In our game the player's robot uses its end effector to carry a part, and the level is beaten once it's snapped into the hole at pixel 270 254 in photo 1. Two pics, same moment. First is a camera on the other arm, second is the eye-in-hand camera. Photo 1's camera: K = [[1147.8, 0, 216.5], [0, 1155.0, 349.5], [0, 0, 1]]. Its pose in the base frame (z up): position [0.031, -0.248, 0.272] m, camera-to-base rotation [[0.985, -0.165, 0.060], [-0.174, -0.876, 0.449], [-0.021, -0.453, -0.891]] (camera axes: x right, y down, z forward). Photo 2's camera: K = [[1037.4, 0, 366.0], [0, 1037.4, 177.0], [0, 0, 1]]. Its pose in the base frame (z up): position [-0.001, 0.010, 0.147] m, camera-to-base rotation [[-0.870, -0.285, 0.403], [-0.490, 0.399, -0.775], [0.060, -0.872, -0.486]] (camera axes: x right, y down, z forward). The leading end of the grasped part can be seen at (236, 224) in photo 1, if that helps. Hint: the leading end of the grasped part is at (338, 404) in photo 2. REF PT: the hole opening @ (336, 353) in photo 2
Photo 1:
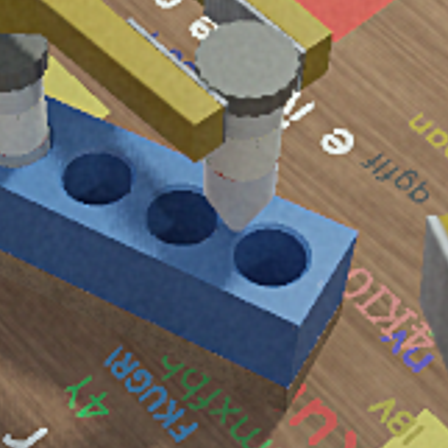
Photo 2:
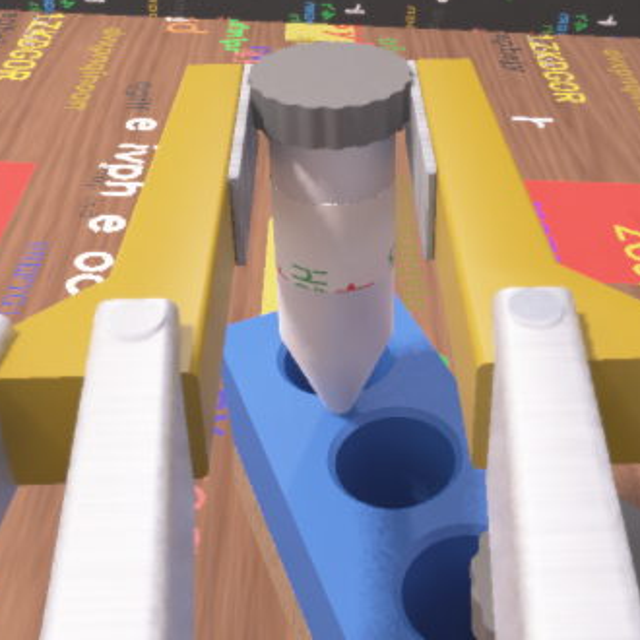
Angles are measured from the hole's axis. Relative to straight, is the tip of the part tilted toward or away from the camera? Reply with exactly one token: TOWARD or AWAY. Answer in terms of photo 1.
AWAY
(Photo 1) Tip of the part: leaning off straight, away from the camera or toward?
Away
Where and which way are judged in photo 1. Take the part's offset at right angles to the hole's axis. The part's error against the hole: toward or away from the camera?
Away
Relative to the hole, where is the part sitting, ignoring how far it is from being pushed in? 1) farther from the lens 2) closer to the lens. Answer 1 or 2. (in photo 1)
1
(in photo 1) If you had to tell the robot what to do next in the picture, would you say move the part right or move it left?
I'd say move it right.
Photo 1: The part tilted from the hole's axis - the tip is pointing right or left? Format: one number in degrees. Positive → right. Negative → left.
1
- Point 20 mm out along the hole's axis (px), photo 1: (278, 198)
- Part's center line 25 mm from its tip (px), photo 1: (241, 157)
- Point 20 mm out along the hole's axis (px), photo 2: (325, 255)
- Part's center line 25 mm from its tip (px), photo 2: (335, 270)
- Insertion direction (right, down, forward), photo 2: [0.07, 0.85, 0.53]
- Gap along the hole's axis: 0.000 m
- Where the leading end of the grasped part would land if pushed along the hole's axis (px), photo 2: (339, 405)
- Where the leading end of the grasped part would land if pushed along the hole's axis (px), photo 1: (236, 225)
